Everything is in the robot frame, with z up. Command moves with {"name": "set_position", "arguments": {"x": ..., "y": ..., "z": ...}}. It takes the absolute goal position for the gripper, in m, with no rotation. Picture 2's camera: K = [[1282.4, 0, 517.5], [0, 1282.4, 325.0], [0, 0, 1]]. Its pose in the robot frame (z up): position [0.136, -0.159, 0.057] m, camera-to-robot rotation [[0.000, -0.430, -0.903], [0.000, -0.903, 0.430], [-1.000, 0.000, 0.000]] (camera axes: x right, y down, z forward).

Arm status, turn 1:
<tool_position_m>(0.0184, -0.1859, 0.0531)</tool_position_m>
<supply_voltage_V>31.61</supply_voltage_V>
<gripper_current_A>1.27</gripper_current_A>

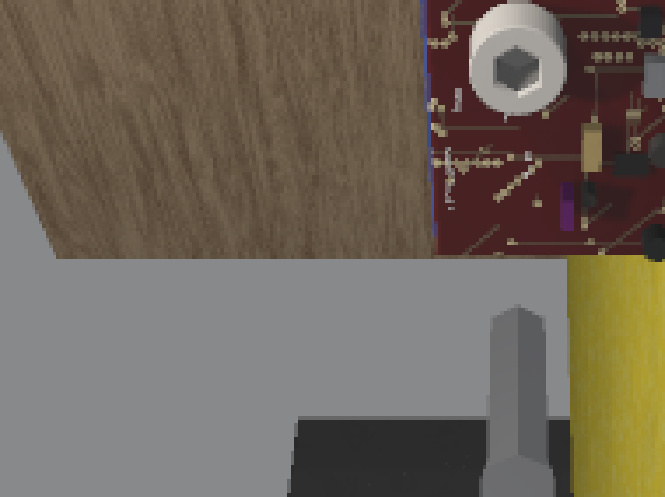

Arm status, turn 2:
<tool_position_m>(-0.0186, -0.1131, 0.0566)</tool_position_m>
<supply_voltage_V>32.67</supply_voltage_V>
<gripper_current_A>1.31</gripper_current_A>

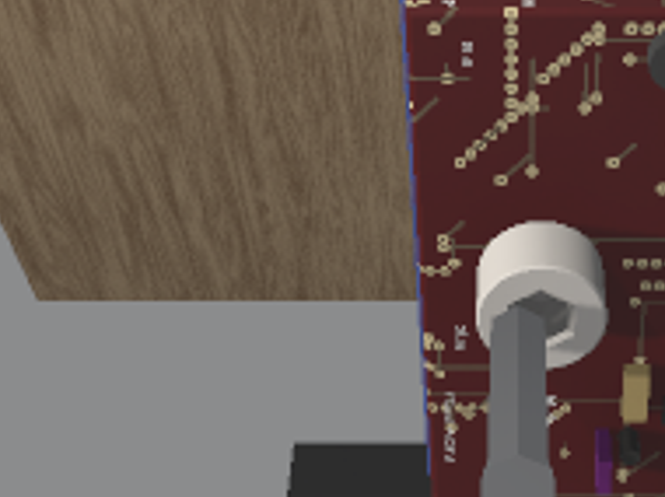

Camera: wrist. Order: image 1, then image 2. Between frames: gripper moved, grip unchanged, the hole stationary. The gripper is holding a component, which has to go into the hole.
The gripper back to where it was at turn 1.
{"name": "set_position", "arguments": {"x": 0.0184, "y": -0.1859, "z": 0.0531}}
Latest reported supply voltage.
32.67 V
